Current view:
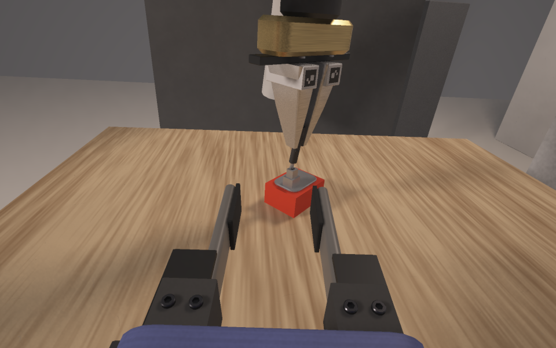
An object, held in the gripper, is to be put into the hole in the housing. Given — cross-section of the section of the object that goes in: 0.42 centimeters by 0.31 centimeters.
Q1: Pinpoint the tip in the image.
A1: (291,168)
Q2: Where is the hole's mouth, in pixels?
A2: (292,168)
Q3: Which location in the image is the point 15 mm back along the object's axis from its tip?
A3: (294,155)
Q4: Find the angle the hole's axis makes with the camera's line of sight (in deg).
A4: 62.8°
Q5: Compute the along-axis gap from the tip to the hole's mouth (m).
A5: 0.000 m
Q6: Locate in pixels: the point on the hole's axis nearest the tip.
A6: (292,168)
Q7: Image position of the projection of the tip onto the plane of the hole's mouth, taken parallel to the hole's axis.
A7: (291,168)
